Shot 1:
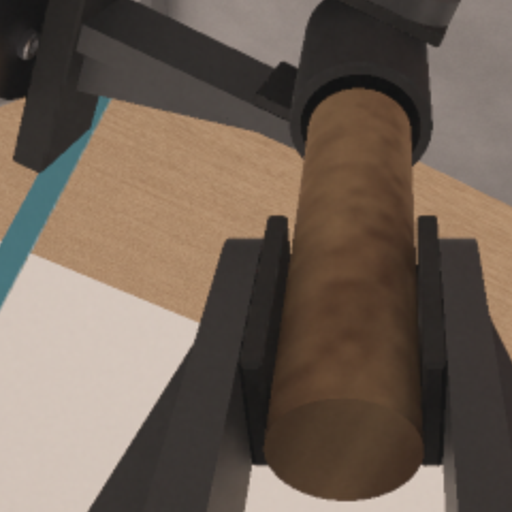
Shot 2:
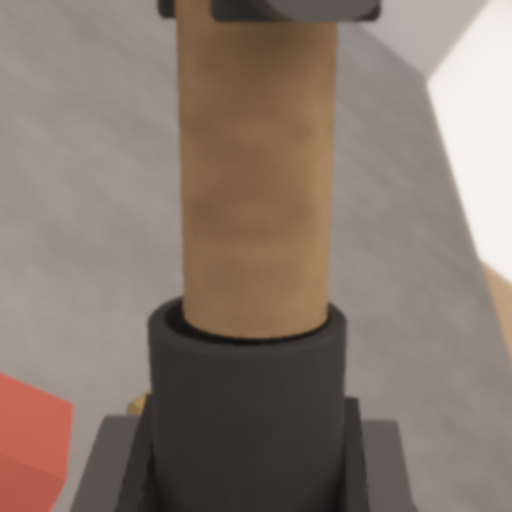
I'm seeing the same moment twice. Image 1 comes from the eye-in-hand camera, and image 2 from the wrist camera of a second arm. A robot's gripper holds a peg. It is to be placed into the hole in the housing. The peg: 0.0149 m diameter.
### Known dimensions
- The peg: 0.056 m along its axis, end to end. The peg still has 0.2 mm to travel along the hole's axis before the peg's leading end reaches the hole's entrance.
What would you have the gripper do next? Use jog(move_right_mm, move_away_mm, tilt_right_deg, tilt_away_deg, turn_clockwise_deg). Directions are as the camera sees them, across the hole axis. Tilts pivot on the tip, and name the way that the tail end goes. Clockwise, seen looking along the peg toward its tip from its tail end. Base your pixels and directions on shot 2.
jog(-0.8, -0.1, -1, 0, 0)
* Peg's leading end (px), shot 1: (359, 133)
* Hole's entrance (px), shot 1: (360, 127)
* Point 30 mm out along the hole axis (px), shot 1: (353, 261)
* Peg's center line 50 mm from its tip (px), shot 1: (346, 404)
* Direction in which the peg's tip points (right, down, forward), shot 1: [0.00, -0.57, 0.82]
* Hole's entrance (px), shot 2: (247, 315)
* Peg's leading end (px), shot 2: (255, 313)
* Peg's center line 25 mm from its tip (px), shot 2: (257, 58)
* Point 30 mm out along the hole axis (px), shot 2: (245, 2)
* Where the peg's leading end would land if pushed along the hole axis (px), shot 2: (255, 315)
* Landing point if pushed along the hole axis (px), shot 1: (359, 132)

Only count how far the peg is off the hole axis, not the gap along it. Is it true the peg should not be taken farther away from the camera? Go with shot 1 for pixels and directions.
Yes

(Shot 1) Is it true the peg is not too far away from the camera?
No

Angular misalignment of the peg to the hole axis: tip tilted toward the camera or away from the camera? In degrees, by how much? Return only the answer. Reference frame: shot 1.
Toward, 1 degree
